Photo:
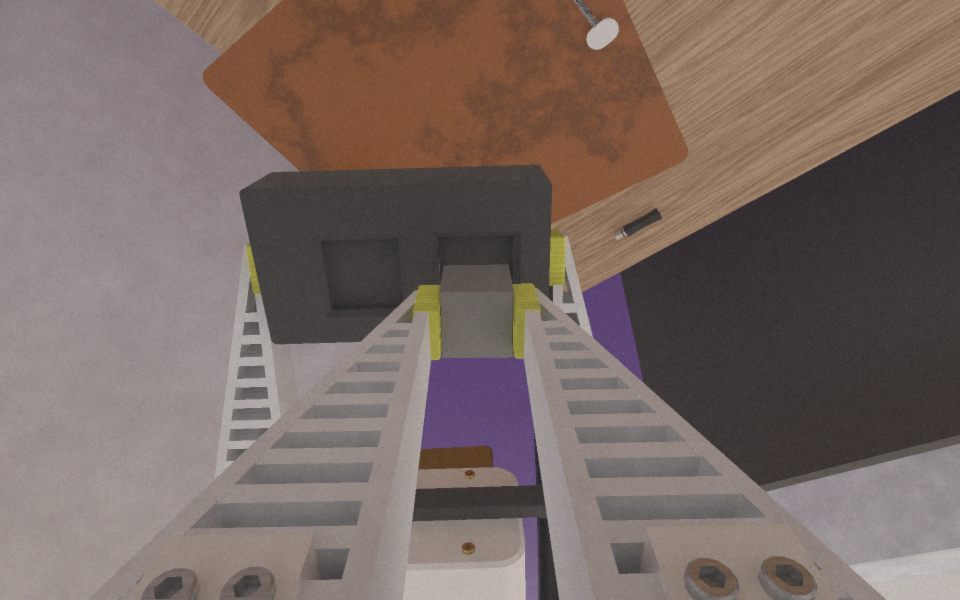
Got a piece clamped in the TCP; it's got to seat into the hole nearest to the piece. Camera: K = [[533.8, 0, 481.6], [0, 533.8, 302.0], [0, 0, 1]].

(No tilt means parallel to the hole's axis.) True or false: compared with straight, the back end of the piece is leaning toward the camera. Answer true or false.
true
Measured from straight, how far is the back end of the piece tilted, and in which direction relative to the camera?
3°, toward the camera
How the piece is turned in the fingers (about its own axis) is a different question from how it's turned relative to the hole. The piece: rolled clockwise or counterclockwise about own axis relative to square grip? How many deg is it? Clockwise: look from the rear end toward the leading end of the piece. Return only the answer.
0°
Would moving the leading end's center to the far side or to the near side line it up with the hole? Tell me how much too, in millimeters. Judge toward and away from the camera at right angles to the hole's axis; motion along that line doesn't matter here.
near side, 2 mm
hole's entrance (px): [476, 274]
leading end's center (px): [476, 294]
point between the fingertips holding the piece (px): [476, 307]
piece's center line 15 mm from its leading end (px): [476, 314]
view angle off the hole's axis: 22°
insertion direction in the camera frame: [-0.02, -0.42, 0.91]
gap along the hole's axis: 12 mm
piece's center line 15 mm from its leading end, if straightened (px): [476, 317]
